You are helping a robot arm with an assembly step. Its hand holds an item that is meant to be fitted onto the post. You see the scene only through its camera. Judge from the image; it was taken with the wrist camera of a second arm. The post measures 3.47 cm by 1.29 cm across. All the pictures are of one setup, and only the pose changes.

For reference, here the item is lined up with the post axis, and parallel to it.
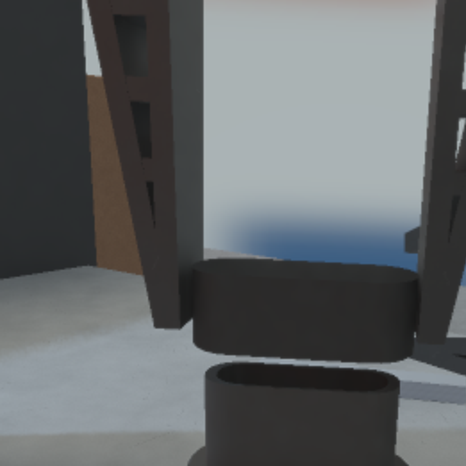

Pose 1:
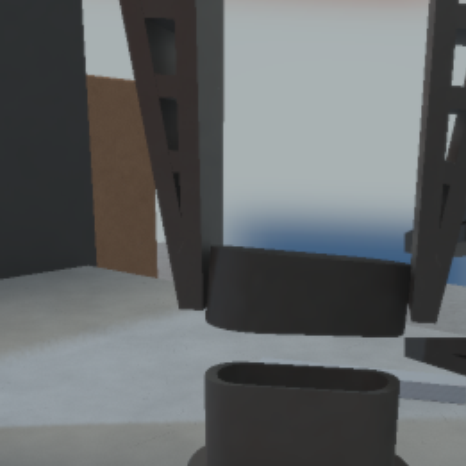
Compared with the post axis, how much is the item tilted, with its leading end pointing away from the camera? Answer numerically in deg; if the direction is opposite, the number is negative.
-6.4

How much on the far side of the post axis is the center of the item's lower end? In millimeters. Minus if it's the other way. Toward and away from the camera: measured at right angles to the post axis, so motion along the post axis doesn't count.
8

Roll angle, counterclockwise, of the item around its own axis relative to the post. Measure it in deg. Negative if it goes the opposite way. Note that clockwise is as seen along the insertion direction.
27.5

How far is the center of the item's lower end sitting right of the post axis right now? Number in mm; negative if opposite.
1

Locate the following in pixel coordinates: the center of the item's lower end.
(308, 327)

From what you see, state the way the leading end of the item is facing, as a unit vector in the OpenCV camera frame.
[-0.11, 0.98, 0.16]

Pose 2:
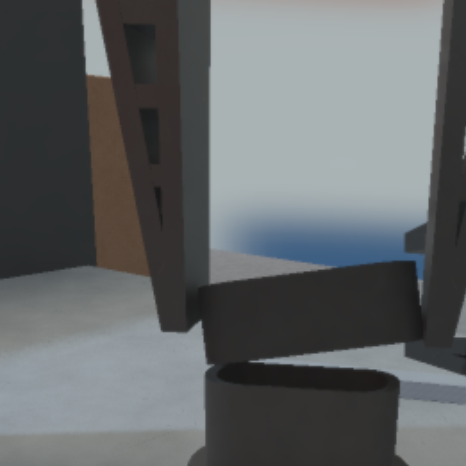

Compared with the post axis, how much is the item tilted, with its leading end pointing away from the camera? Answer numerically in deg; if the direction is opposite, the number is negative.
-16.1

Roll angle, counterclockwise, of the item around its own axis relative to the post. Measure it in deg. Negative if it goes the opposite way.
0.0

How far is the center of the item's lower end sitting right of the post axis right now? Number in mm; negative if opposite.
2

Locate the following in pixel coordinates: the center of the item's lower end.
(315, 352)

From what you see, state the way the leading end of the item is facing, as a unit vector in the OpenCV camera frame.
[0.12, 0.99, 0.01]

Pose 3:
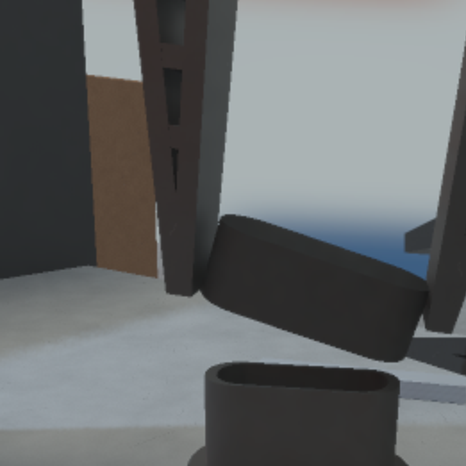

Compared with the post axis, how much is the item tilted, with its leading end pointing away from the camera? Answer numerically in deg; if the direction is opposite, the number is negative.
2.9

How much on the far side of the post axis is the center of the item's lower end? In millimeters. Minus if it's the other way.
4

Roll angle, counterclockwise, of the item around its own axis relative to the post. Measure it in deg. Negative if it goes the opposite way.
0.0

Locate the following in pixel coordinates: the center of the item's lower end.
(304, 322)

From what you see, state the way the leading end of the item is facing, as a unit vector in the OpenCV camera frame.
[-0.31, 0.90, 0.30]

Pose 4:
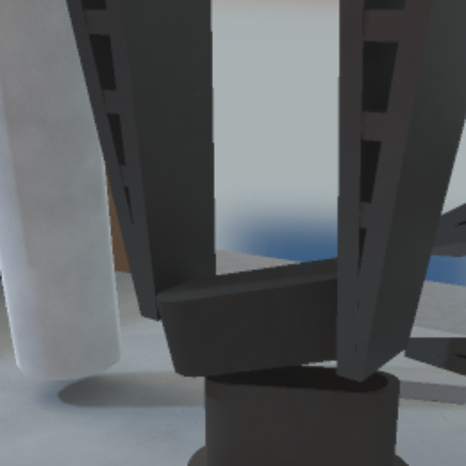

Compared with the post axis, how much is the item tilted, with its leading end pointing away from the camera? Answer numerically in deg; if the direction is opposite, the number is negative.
1.3

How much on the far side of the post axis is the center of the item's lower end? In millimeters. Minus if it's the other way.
1

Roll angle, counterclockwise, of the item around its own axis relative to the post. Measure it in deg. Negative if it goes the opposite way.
-2.8

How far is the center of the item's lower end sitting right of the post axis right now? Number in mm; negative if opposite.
-4

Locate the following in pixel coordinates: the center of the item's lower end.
(280, 351)

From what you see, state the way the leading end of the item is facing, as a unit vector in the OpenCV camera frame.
[0.17, 0.94, 0.31]

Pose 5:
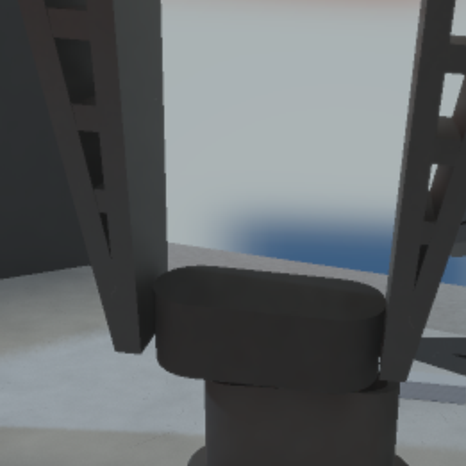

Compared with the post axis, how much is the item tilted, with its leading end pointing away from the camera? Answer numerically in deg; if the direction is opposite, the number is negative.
11.6

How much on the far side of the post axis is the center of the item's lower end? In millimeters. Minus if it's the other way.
-1

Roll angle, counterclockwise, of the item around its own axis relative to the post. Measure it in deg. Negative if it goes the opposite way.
0.0

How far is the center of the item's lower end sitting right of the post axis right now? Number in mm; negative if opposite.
-6

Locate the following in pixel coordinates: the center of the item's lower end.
(268, 362)

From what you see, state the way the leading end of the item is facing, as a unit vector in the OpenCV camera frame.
[-0.08, 0.88, 0.46]

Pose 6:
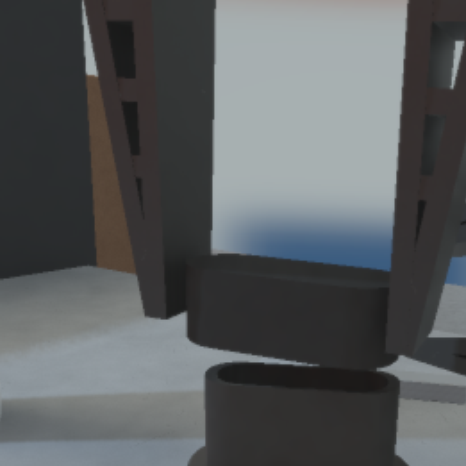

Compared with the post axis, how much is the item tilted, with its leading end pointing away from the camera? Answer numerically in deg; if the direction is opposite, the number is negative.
0.8

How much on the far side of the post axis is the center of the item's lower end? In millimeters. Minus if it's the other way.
0

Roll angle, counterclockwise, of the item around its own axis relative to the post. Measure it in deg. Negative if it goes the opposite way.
-15.0

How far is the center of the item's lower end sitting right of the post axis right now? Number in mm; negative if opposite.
-2

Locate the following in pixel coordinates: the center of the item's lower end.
(291, 345)

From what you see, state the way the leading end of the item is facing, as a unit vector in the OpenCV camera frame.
[-0.05, 0.96, 0.29]

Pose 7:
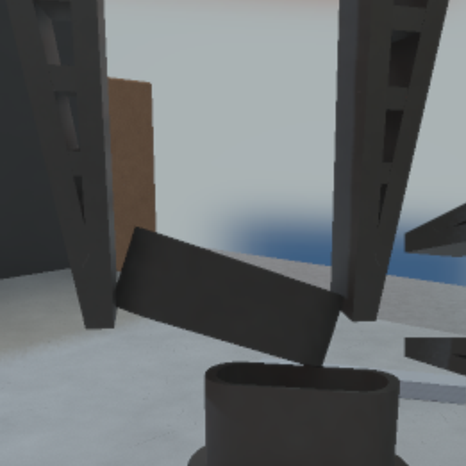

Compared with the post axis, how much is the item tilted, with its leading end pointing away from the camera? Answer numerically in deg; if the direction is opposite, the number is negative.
-11.9

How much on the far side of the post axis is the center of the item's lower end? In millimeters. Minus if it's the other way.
3

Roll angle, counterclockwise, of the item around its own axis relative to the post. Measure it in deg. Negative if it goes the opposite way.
18.5

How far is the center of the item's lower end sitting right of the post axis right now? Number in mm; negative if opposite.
-15

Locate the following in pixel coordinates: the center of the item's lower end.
(220, 335)

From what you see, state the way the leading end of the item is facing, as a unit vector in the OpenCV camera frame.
[-0.31, 0.95, 0.04]
